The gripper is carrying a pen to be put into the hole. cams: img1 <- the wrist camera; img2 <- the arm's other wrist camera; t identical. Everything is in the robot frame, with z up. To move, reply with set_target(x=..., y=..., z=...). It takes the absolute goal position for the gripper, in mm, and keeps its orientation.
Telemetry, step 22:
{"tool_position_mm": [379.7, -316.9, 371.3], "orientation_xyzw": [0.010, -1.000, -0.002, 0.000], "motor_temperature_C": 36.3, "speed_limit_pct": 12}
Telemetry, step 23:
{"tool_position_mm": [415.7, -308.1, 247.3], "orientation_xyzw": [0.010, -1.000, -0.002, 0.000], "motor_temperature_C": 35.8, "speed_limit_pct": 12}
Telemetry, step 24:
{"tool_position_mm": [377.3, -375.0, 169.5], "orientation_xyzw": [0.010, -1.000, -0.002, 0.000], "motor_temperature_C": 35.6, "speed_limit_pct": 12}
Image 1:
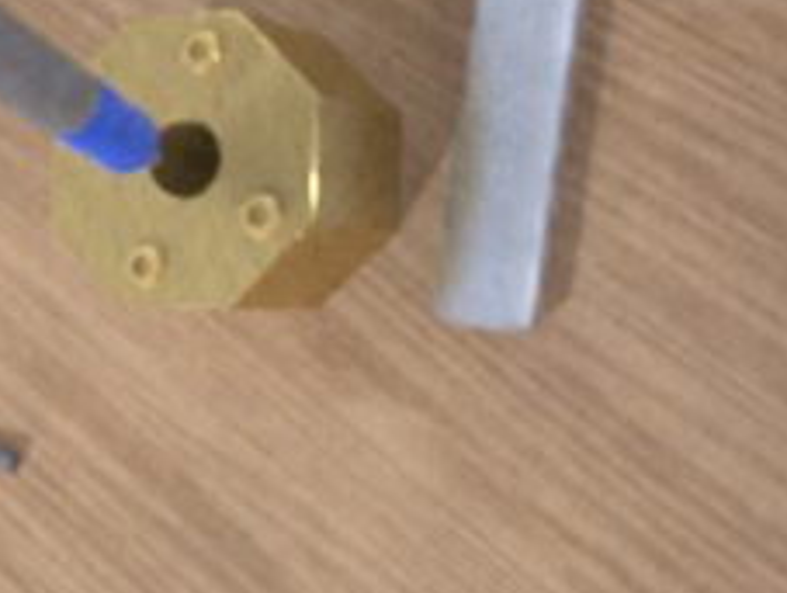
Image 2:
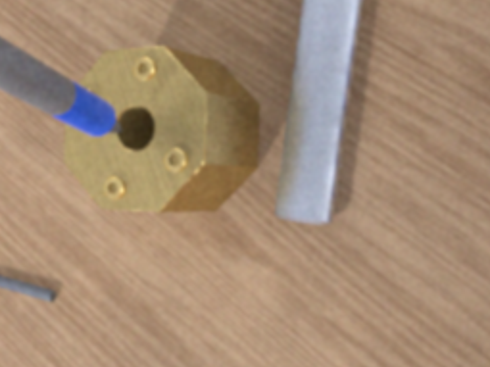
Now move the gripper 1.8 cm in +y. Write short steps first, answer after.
Now at [377.3, -375.0, 169.5]
Move by [0.0, 18.0, 0.0]
x: 377.3 + 0.0 = 377.3
y: -375.0 + 18.0 = -357.0
z: 169.5 + 0.0 = 169.5
Answer: set_target(x=377.3, y=-357.0, z=169.5)

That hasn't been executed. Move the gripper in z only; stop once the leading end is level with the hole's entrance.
set_target(x=377.3, y=-375.0, z=161.9)

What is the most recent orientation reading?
[0.010, -1.000, -0.002, 0.000]
